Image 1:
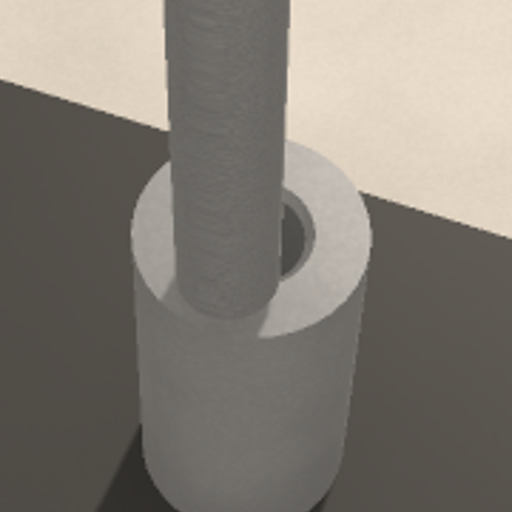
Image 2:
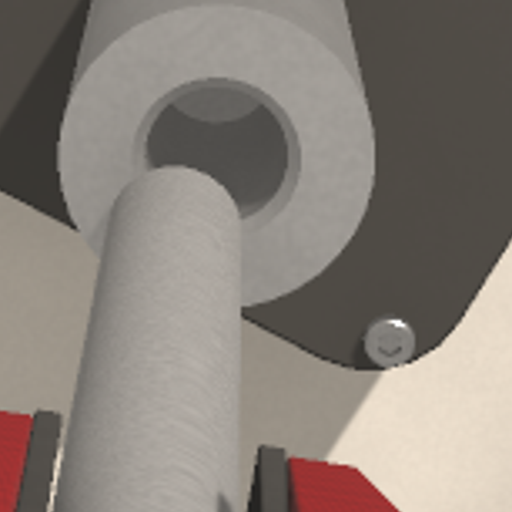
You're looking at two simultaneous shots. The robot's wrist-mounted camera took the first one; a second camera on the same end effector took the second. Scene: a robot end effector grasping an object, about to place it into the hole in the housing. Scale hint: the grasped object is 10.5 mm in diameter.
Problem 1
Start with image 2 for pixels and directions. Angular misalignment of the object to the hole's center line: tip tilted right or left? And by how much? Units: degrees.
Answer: 1 deg right
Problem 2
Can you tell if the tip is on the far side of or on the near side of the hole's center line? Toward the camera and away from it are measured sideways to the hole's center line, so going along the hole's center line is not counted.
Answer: far side
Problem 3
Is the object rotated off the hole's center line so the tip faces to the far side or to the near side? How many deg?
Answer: 1 deg to the far side
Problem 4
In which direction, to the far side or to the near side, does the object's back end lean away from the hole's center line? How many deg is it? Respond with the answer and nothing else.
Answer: 1 deg to the near side
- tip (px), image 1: (227, 274)
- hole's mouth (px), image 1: (251, 232)
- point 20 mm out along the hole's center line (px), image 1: (255, 118)
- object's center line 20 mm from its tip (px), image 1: (227, 159)
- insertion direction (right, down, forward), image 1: [0.00, 0.58, 0.81]
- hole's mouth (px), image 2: (216, 160)
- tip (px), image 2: (174, 231)
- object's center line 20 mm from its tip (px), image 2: (165, 321)
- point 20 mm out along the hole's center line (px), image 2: (215, 245)
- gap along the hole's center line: 1 mm
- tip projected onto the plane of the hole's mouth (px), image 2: (174, 226)
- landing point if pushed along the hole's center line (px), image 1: (227, 281)
